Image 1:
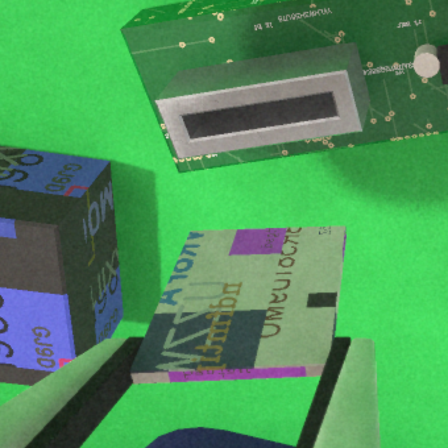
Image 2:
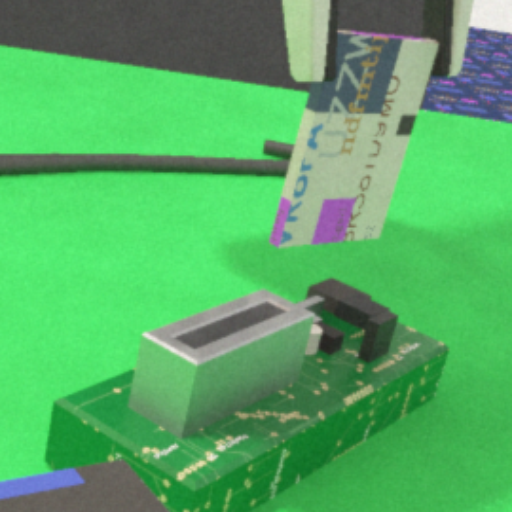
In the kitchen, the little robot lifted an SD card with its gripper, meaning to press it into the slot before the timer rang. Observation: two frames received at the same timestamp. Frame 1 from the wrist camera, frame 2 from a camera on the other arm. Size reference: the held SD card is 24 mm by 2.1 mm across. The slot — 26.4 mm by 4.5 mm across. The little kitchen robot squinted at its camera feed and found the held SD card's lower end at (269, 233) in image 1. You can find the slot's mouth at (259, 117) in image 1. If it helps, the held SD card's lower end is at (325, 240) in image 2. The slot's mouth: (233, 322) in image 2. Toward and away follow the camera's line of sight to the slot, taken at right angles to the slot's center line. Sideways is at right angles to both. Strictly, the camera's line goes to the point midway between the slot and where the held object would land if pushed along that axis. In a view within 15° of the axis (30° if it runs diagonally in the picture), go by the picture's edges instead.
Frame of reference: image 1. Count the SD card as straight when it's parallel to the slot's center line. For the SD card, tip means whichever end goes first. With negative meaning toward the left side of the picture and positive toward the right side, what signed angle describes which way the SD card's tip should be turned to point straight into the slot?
+3°

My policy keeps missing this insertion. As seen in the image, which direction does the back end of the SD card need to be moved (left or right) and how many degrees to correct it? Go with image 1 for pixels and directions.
Left, 3 degrees

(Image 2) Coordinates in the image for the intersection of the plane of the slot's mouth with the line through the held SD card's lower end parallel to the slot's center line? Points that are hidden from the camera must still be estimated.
(298, 348)

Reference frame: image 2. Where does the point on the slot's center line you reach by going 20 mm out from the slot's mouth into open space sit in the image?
(258, 210)

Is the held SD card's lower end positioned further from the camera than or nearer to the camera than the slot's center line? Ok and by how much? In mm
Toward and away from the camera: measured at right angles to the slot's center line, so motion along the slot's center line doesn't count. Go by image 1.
Further, 7.9 mm

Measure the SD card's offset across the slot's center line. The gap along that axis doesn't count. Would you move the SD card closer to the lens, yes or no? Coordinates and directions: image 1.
Yes

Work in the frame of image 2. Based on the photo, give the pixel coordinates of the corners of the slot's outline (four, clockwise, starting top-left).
(172, 335), (267, 299), (288, 309), (194, 347)

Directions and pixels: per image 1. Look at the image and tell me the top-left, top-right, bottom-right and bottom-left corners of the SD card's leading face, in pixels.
(190, 229), (345, 225), (346, 236), (193, 241)

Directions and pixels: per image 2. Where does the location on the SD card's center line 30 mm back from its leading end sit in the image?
(381, 49)

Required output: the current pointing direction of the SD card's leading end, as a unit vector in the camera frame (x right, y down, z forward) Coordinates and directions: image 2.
[-0.21, 0.91, 0.37]

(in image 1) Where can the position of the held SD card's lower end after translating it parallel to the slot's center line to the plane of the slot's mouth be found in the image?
(291, 174)

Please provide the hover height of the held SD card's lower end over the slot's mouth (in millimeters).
18.9 mm

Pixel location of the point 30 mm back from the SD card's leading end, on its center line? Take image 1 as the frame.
(233, 363)

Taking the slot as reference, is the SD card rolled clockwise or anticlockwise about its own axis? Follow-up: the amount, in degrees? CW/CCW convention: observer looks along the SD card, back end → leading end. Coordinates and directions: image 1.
Clockwise, 10 degrees

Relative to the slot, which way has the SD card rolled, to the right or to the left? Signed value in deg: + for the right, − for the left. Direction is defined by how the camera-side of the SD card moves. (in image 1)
10

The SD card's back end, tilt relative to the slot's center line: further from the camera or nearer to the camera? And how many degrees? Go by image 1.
Nearer, 2 degrees

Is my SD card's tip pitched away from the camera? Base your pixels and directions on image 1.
Yes.

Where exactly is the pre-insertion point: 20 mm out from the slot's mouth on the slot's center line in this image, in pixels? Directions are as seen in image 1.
(229, 174)

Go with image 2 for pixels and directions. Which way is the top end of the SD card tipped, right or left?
It's tipped right.
